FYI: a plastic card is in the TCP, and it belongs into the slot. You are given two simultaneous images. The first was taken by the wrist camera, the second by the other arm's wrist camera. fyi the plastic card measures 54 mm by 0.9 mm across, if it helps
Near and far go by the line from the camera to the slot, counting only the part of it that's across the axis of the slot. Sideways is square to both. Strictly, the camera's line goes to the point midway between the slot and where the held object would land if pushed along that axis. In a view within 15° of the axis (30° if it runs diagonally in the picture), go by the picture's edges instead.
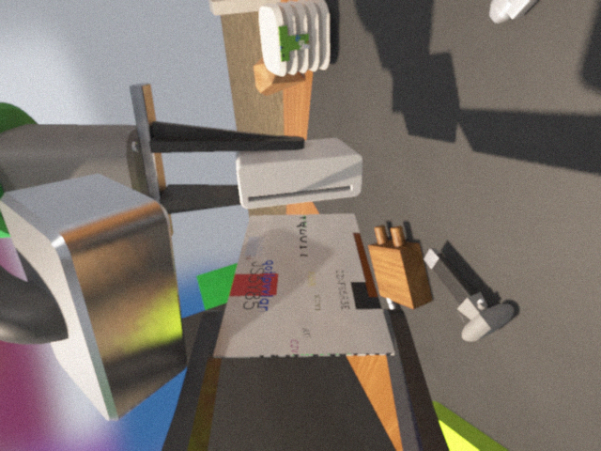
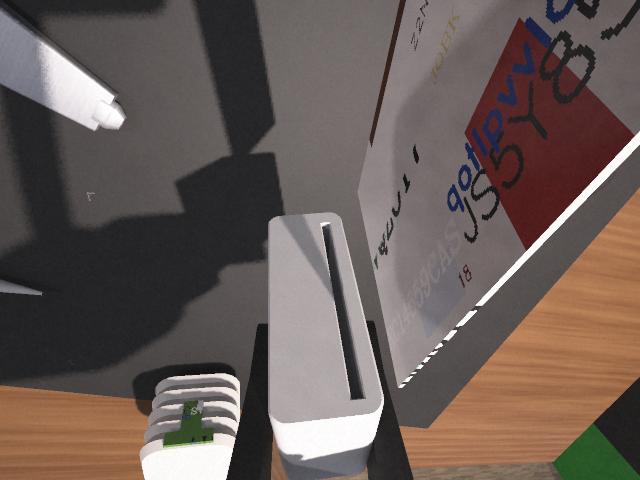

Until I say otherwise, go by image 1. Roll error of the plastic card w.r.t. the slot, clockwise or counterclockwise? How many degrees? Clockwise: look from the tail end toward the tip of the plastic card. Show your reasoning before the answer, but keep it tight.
Across its tip, its midline runs from [253, 216] to [351, 214]
Matched to the slot, that would run from [253, 216] to [351, 213]
So it's rolled about 1° clockwise
Final answer: 1 deg clockwise
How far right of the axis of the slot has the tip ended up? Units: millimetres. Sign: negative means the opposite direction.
-4.6
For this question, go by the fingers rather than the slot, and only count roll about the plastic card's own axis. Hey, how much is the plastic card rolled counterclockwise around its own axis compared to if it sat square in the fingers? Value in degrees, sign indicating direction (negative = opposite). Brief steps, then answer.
Across its tip, its midline runs from [253, 216] to [351, 214]
Square in the fingers, that would run from [252, 215] to [351, 214]
So it's rolled about 1° counterclockwise
Final answer: 1
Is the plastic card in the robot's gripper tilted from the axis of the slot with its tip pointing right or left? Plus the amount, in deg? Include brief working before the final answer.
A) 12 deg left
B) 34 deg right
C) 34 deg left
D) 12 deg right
Tip at [302, 215]
50 mm back along its center line: [302, 277]
If it were straight, that would be at [327, 269]
The difference has a component of 25.6 px left
At about 2.57 px/mm, that's 25.6 / 2.57 = 10.0 mm
Its tail end leans asin(10.0 / 50) = 12° that way, so its tip points right
Final answer: D
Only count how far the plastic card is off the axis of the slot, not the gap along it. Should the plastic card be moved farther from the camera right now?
No
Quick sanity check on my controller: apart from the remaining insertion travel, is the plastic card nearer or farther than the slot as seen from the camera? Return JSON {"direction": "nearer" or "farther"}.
{"direction": "farther"}
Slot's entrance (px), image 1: [301, 193]
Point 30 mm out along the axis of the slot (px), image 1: [314, 217]
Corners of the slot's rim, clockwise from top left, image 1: [248, 197], [351, 185], [351, 190], [248, 201]
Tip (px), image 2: [375, 272]
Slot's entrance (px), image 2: [338, 291]
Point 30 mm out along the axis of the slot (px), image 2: [341, 197]
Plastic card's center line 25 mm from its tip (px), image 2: [401, 202]
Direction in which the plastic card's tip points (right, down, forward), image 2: [-0.07, 0.60, 0.80]
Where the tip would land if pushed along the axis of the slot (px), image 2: [372, 292]
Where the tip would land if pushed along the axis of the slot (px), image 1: [299, 209]
